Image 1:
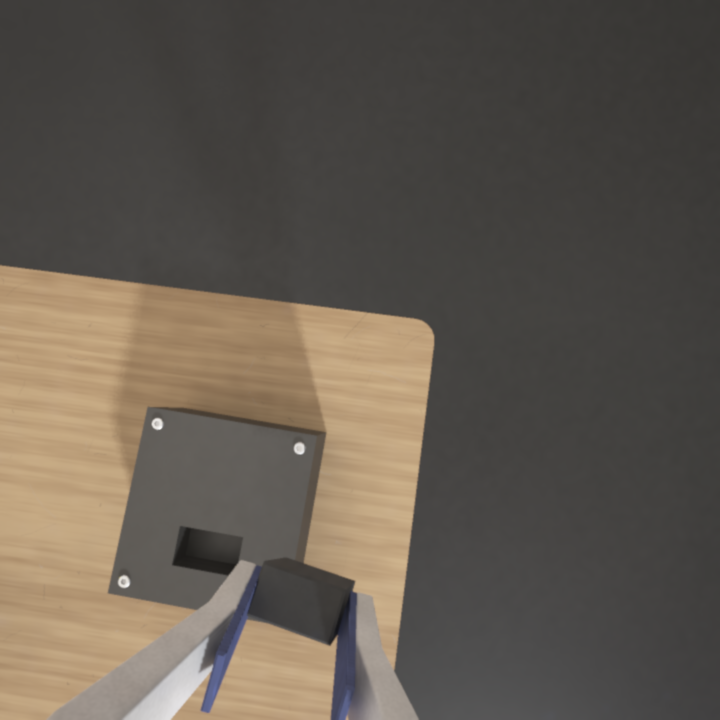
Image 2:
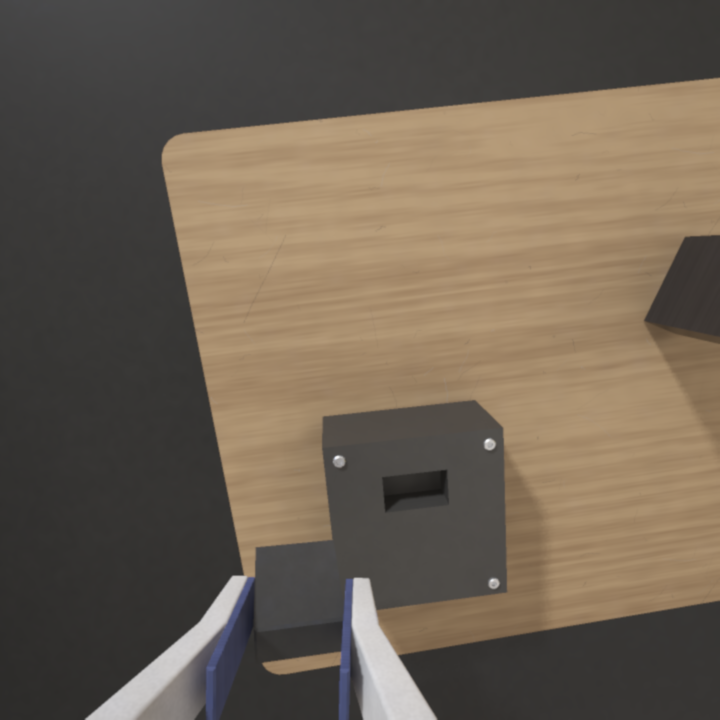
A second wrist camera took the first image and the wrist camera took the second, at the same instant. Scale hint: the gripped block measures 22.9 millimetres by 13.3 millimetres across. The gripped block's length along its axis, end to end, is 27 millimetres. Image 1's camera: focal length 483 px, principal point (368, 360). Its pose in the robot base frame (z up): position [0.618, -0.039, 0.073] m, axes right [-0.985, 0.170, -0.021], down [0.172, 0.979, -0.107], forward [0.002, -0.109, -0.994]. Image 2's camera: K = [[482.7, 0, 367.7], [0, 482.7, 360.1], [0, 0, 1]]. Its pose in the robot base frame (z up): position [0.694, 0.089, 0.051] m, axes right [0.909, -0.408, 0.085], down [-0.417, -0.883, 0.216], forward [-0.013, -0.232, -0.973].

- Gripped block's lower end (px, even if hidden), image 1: (313, 591)
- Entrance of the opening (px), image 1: (207, 551)
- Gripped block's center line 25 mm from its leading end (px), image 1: (297, 601)
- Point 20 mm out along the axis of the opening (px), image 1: (185, 568)
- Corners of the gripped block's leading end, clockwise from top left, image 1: (287, 560), (353, 582), (341, 624), (274, 600)
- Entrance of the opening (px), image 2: (416, 491)
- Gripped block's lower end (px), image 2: (294, 558)
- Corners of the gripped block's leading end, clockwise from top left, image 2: (258, 546), (330, 539), (329, 568), (259, 576)
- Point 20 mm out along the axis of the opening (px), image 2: (427, 520)
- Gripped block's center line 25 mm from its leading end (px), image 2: (300, 633)
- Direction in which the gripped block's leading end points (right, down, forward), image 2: [-0.19, -0.42, 0.89]
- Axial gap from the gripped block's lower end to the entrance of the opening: 26.7 mm
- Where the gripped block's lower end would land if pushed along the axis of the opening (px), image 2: (299, 512)
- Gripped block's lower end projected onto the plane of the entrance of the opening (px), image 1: (323, 564)
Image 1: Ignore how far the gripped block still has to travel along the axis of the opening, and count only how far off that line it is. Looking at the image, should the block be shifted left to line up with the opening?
Yes
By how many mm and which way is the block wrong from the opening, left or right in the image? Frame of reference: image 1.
42.4 mm right
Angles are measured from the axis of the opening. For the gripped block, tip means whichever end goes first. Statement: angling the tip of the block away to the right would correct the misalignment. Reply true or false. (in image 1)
false
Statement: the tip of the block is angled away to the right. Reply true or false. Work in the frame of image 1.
true
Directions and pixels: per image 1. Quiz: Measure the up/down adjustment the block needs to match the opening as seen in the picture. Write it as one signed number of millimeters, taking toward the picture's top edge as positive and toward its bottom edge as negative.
+4.3 mm
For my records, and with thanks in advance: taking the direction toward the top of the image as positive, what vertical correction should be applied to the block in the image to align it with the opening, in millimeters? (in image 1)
+4.3 mm
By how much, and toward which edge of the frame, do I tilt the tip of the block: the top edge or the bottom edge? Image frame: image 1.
14° toward the top edge
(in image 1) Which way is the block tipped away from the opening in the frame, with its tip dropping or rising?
dropping
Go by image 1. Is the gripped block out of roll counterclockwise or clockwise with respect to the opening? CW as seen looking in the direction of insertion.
Clockwise
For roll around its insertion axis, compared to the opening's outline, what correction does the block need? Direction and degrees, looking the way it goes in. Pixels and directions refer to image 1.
Counterclockwise 7°
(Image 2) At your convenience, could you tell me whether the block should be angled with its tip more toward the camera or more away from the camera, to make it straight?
Away
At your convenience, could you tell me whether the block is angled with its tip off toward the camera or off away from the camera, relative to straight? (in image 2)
Toward
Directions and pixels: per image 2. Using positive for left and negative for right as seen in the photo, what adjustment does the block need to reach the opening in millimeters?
-42.6 mm
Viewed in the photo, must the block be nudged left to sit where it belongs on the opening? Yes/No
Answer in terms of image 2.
No
